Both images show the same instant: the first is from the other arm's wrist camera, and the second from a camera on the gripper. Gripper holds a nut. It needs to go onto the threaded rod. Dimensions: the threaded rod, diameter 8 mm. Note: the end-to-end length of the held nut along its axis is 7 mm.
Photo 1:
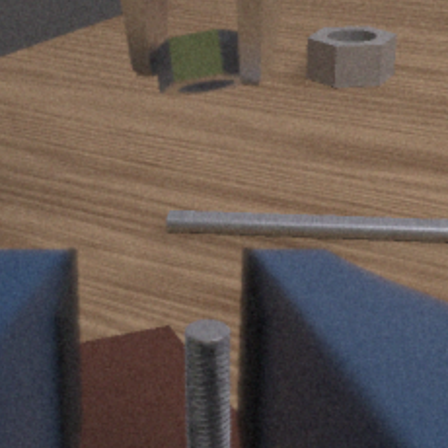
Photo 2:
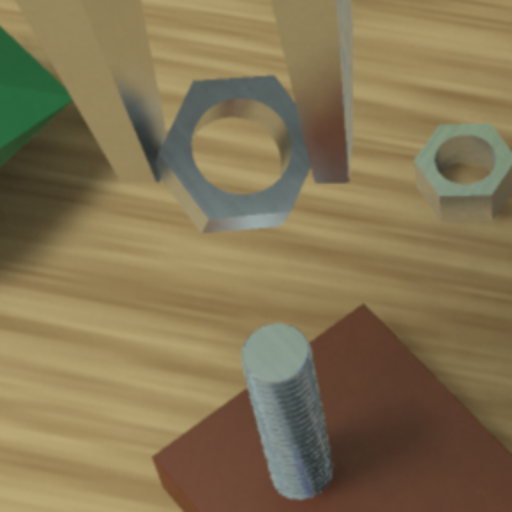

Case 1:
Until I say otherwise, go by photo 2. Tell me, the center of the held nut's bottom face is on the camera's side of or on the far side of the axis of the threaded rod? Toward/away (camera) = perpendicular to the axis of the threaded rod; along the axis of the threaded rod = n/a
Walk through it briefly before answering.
Photo 2: leading end at [233, 163], threaded rod at [275, 351]
Photo 1: leading end at [206, 86], threaded rod at [207, 329]
Let g be the gap along the axis, d the offset away from photo 2's camera, and s the offset to the right in photo 2
s ≈ 0.0 mm
In photo 2 it looks 18.0 mm out along the axis: 0.52 g + 0.86 d = 18.0
In photo 1 it looks 37.4 mm out along the axis: 0.88 g - 0.48 d + 0.04 s = 37.4
Solving: g = 40.5 mm, d = -3.6 mm
=> Camera's side
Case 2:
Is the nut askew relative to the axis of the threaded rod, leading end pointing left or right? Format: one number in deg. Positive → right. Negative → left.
-9
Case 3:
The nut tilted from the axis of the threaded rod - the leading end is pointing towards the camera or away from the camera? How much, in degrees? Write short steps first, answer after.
Leading end at [233, 163]
10 mm back along its center line: [246, 137]
If it were straight, that would be at [218, 97]
The difference has a component of 37.4 px towards the camera
At about 8.83 px/mm, that's 37.4 / 8.83 = 4.2 mm
Its tail end leans asin(4.2 / 10) = 25° that way, so its leading end points away from the camera
=> 25° away
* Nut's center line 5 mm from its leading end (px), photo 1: [202, 53]
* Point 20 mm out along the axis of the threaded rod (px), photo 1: [206, 219]
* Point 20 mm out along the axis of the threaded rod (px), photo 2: [253, 254]
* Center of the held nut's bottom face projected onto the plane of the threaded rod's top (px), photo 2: [281, 377]
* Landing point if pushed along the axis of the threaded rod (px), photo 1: [208, 319]
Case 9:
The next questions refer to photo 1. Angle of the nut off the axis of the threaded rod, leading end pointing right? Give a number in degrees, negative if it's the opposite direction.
+7
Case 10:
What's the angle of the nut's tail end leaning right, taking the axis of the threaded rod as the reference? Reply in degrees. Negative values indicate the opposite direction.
-7
